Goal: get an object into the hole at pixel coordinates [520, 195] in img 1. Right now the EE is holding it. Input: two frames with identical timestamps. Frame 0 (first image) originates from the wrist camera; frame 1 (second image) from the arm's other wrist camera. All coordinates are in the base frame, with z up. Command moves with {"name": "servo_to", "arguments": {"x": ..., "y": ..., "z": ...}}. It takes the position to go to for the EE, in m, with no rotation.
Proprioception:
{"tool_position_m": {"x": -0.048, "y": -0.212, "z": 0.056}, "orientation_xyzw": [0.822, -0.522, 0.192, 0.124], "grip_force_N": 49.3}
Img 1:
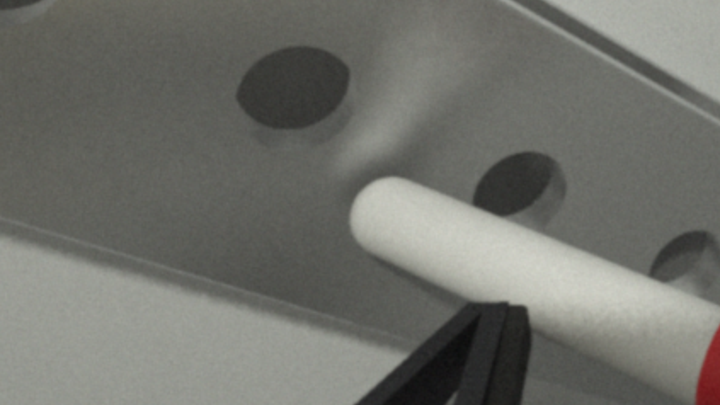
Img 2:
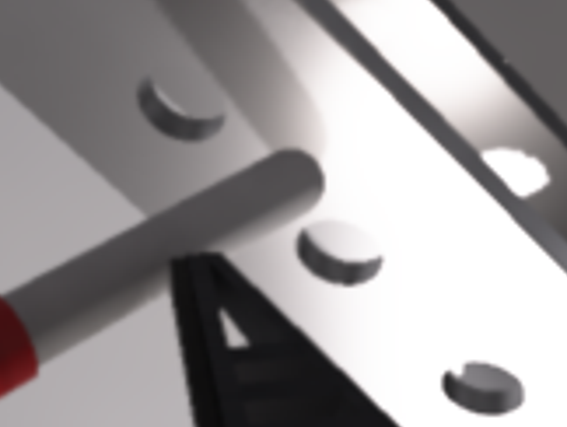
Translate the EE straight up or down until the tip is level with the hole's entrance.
{"name": "servo_to", "arguments": {"x": -0.048, "y": -0.212, "z": 0.055}}
